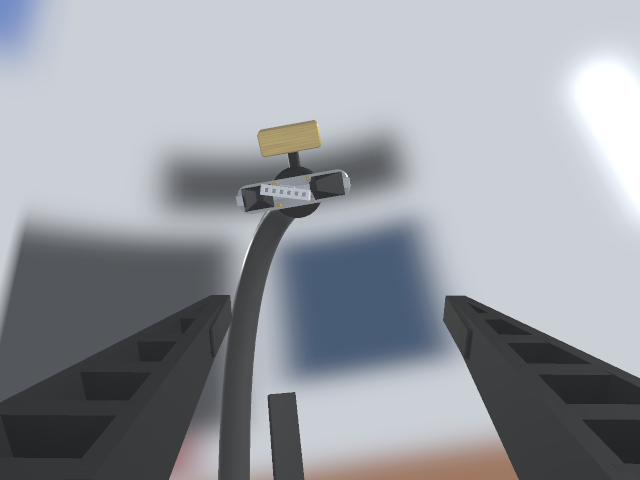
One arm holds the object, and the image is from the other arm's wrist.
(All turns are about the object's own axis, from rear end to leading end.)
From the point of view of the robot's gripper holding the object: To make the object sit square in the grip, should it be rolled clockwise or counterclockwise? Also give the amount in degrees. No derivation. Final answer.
17° clockwise
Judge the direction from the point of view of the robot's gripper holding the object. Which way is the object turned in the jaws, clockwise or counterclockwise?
counterclockwise
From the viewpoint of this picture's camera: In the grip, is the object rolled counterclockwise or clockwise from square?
clockwise
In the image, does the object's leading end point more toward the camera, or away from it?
toward
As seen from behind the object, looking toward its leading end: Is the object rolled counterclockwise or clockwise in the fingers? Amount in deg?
17° counterclockwise
